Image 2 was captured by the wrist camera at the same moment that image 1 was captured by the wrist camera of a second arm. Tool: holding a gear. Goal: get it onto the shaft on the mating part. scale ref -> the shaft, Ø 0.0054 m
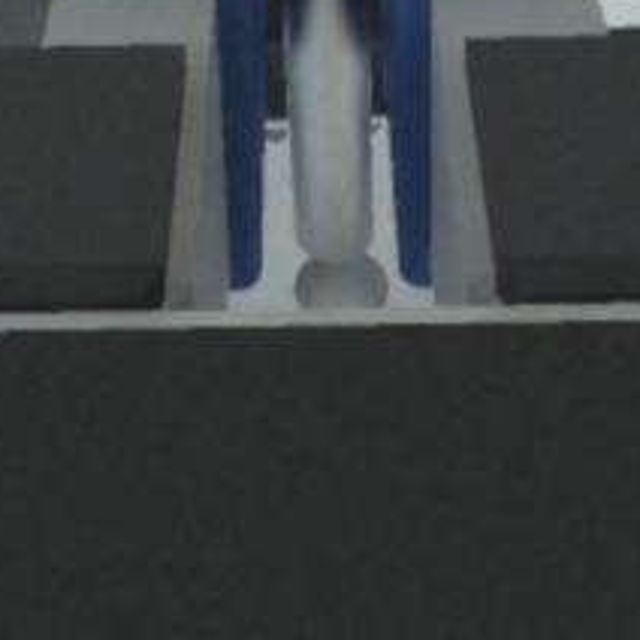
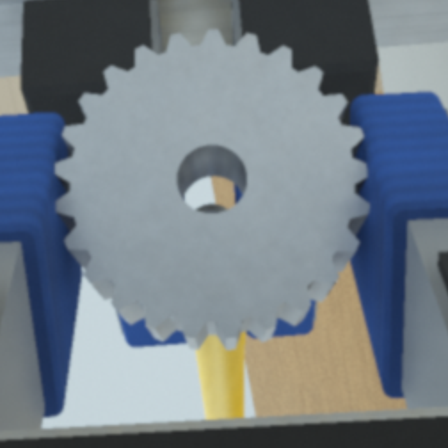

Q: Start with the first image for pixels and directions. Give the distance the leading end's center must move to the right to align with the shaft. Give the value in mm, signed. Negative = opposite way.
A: -0.4
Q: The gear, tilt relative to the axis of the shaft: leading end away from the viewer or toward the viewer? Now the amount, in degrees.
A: 10° toward
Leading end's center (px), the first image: (341,287)
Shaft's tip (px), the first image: (334,243)
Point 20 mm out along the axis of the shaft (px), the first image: (342,435)
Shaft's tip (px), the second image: (211,223)
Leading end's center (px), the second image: (213,207)
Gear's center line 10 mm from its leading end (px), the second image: (212,185)
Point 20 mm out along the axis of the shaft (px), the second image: (205,144)
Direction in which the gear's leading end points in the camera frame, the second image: [0.02, 0.25, 0.97]
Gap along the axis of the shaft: 4.1 mm
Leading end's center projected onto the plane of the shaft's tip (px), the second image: (214,221)
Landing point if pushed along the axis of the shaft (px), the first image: (340,245)
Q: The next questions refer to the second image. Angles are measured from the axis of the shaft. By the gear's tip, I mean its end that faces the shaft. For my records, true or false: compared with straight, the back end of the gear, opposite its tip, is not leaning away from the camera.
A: True
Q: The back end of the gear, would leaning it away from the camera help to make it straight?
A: Yes
